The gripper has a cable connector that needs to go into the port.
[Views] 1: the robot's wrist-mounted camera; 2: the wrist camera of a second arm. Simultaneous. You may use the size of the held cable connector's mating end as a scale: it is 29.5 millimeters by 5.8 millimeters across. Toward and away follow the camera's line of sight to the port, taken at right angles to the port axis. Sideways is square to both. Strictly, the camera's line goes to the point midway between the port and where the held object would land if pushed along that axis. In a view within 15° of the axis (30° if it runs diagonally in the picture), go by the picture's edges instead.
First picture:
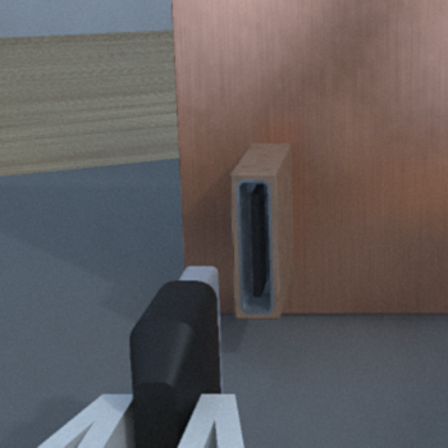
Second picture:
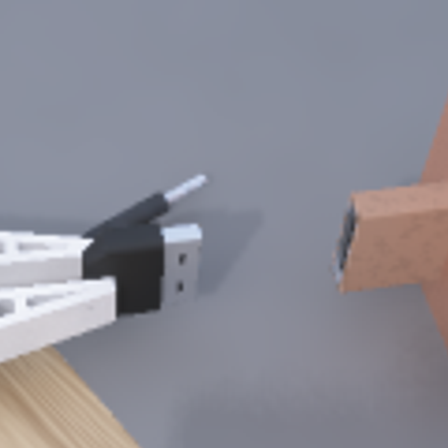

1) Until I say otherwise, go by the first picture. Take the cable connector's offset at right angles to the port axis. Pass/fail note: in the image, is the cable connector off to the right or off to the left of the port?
Off to the left
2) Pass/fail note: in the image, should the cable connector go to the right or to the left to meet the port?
To the right
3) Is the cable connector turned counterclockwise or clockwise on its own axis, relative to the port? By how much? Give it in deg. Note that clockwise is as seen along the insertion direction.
0.0°
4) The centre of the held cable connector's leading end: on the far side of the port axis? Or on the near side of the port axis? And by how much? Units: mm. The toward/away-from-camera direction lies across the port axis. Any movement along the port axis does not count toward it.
4 mm to the far side
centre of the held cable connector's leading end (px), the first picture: [204, 345]
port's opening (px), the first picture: [255, 247]
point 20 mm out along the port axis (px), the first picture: [240, 280]
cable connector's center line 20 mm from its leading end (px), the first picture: [179, 401]
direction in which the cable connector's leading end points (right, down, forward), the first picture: [0.00, -0.21, 0.98]
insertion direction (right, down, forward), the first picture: [0.00, -0.21, 0.98]
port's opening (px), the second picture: [344, 244]
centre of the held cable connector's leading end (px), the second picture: [196, 263]
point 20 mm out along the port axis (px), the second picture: [278, 253]
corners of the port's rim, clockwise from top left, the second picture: [351, 201], [357, 218], [338, 285], [333, 269]
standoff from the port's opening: 44 mm
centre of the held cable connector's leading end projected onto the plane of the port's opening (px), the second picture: [340, 244]
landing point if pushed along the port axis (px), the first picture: [243, 261]
